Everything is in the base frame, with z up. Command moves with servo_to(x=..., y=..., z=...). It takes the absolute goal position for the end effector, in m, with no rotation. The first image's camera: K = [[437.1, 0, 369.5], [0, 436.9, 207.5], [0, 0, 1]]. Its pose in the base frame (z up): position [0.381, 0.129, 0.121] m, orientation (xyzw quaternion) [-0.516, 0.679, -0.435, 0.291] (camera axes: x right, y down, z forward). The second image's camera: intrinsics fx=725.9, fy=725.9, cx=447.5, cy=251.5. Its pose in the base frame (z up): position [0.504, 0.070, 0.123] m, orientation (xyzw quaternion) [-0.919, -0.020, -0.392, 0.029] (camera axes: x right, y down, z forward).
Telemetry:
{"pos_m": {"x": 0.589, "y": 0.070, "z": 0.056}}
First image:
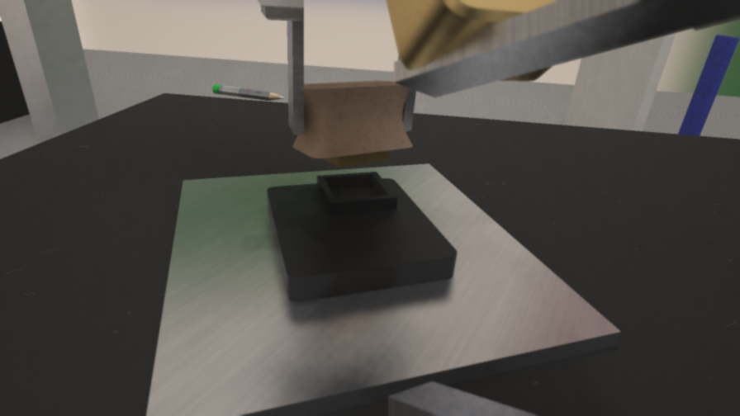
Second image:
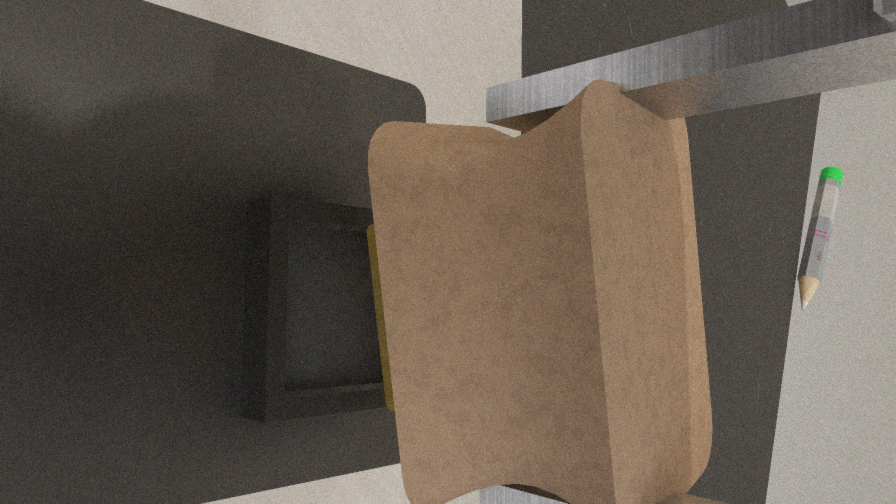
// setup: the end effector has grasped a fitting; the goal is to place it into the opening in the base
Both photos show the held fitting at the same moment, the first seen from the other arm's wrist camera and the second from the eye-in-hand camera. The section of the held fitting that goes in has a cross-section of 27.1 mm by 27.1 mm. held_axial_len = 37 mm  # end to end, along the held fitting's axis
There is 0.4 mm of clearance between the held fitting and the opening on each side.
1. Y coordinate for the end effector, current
0.070

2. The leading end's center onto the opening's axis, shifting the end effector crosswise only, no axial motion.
servo_to(x=0.585, y=0.069, z=0.056)
